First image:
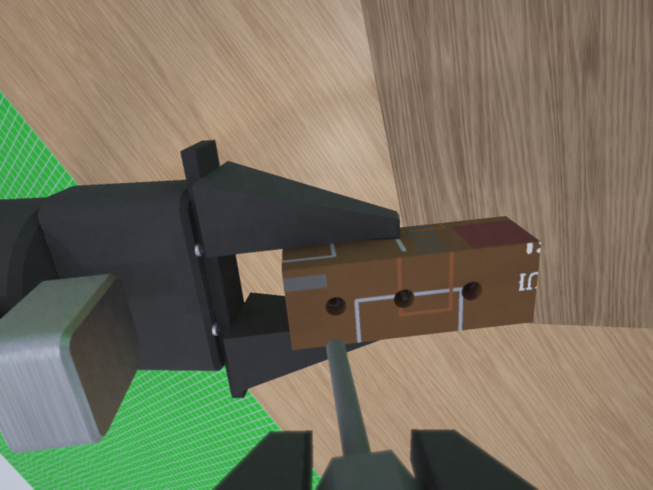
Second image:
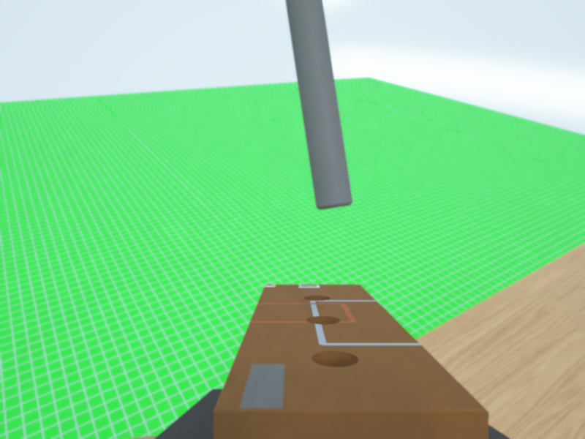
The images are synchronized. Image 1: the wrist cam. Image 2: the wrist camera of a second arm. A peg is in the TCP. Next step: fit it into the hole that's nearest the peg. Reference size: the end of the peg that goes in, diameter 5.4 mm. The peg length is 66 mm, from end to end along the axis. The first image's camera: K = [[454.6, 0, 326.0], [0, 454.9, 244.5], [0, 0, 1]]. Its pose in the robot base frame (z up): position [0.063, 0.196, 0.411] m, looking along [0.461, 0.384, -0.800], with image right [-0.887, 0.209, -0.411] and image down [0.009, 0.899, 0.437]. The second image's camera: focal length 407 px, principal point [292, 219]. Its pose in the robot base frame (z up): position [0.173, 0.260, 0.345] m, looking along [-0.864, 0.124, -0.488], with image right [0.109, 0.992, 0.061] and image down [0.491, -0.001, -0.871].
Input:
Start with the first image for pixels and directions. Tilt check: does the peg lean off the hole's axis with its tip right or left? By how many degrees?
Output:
Left, 1 degree

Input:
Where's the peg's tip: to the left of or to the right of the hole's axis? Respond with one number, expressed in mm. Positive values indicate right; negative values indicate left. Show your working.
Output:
Tip at [335, 346], hole at [335, 306]
Gap along the axis ≈ 22.9 mm
Pushed straight in, it lands at [329, 306]
Its miss has a component of 6.6 px left
Scale that way ≈ 2.98 px/mm
Offset = 6.6 / 2.98 = 2.2 mm
Answer: -2.2

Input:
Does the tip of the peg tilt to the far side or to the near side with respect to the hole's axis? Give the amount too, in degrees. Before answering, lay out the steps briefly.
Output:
If it were straight, the peg would be seen about 35° from end-on
It's seen about 27° from end-on
Its tail end leans 35 - 27 = 8° to the near side, so its tip points to the far side
Answer: Far side, 8 degrees

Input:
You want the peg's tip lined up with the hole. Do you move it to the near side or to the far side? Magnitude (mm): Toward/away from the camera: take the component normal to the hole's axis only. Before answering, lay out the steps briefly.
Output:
The first image: tip at [335, 346], hole at [335, 306]
The second image: tip at [334, 207], hole at [335, 358]
Let g be the gap along the axis, d the offset away from the first image's camera, and s the offset to the right in the first image
s ≈ -2.2 mm
In the first image it looks 11.2 mm out along the axis: 0.51 g + 0.86 d + 0.01 s = 11.2
In the second image it looks 20.9 mm out along the axis: 0.95 g + 0.06 d + 0.32 s = 20.9
Solving: g = 22.8 mm, d = -0.5 mm
Answer: Far side, 0.5 mm
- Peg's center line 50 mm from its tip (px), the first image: [360, 470]
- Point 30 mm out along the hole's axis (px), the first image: [346, 361]
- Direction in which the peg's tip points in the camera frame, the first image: [-0.07, -0.24, 0.97]
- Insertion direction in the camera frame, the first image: [-0.07, -0.38, 0.92]
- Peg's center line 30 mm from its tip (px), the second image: [304, 6]
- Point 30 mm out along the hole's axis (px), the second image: [335, 161]
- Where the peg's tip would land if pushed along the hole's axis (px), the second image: [334, 363]
